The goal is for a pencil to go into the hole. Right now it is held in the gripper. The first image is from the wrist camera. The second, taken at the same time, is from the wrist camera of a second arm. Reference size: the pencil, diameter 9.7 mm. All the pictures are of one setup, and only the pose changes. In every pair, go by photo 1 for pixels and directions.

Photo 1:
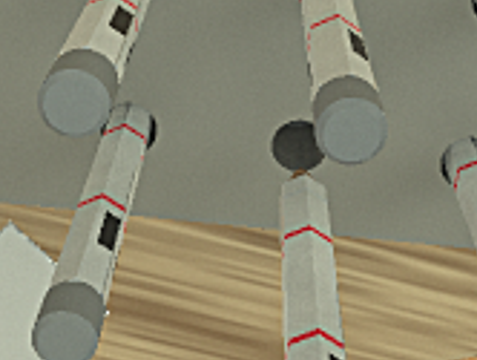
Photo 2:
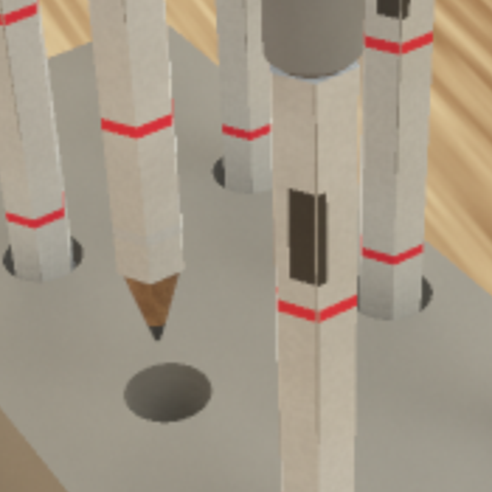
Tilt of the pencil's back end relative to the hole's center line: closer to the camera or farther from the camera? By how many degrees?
0°
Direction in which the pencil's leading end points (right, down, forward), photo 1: [0.01, -0.39, 0.92]

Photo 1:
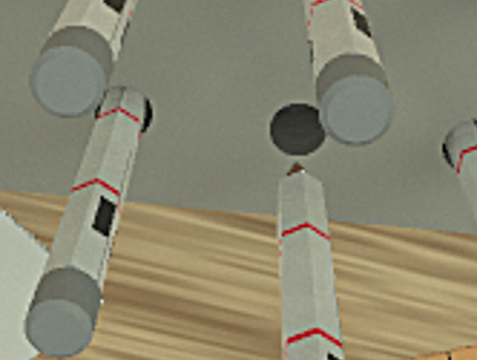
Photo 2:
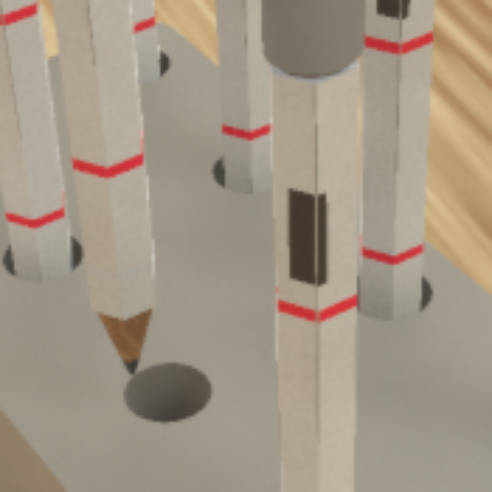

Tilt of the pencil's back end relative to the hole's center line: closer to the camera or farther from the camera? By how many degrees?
0°
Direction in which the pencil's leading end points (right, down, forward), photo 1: [0.00, -0.41, 0.91]

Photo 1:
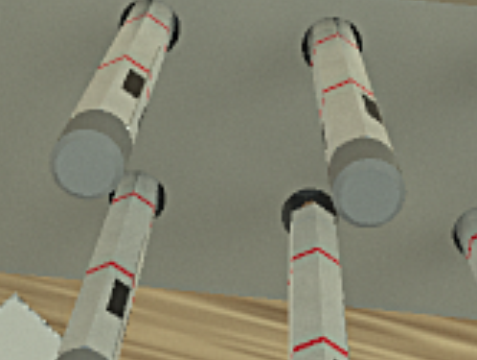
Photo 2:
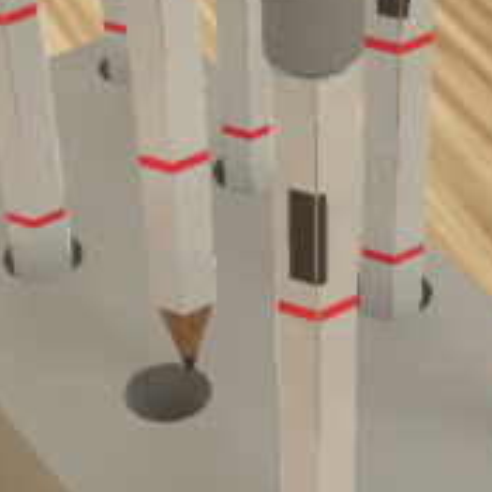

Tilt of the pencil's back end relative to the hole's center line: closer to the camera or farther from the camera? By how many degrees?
1° closer
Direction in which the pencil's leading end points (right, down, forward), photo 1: [0.03, -0.31, 0.95]
